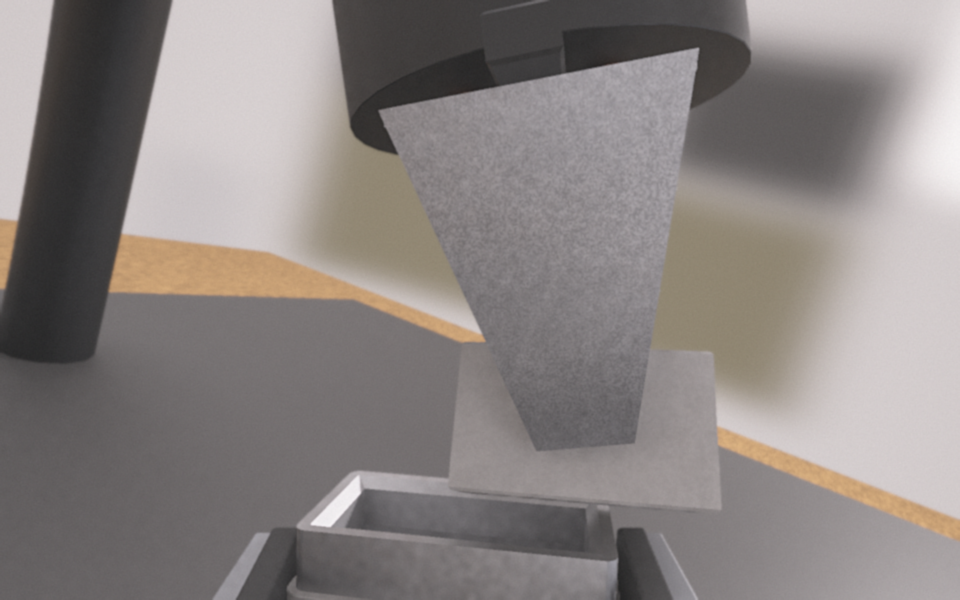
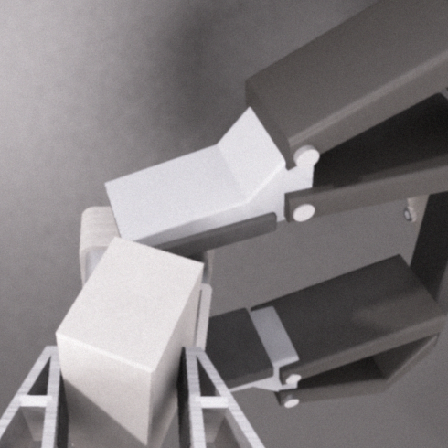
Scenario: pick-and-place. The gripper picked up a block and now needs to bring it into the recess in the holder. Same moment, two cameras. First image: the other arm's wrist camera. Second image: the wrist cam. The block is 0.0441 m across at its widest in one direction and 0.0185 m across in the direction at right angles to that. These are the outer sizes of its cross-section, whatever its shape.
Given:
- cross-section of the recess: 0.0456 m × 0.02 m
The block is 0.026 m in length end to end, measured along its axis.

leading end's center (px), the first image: [578, 502]
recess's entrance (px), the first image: [464, 508]
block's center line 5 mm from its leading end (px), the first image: [579, 473]
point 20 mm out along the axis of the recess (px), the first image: [467, 403]
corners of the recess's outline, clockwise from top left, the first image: [364, 478], [586, 498], [590, 547], [325, 520]
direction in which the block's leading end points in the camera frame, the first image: [-0.08, 0.94, -0.33]
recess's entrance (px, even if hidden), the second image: [147, 353]
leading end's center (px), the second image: [155, 315]
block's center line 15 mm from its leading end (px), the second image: [128, 369]
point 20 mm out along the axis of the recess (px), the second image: [149, 427]
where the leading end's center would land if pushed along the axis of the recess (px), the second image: [154, 301]
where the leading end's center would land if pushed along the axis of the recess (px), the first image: [577, 523]
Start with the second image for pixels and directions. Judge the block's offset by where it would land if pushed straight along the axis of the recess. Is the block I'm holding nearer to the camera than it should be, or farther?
It's nearer than it should be.
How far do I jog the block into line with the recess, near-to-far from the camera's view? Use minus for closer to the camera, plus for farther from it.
+21 mm
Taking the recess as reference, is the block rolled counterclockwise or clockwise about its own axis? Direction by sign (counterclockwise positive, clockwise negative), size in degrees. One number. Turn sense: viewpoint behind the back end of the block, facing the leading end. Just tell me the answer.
-1.5
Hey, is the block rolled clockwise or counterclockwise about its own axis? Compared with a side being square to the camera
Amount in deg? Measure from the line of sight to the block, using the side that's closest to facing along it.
13.4° counterclockwise
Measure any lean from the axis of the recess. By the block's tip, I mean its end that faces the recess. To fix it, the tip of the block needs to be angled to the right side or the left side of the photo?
It needs to be angled to the left side.
